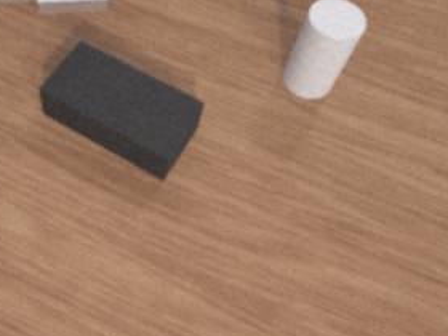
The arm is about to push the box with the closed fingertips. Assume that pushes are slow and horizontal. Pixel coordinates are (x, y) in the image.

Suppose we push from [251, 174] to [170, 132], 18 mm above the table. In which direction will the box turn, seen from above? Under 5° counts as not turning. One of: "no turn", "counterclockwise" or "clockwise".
no turn
